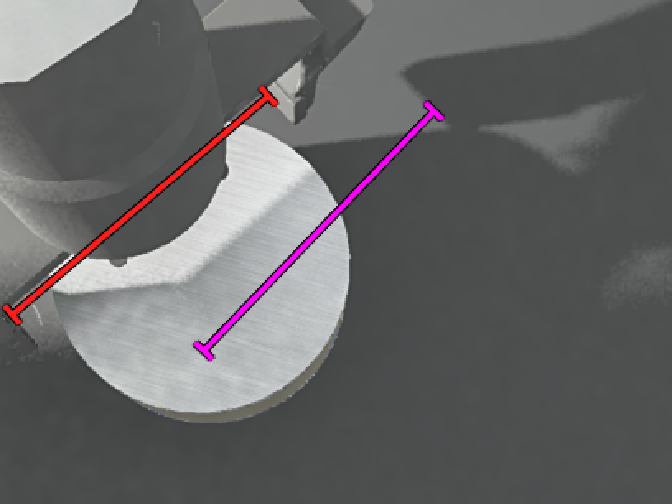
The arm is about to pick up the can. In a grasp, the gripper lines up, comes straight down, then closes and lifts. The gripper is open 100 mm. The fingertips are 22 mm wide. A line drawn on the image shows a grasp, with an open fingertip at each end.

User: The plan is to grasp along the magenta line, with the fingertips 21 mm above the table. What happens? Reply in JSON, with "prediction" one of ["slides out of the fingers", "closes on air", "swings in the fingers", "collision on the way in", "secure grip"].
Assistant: {"prediction": "collision on the way in"}
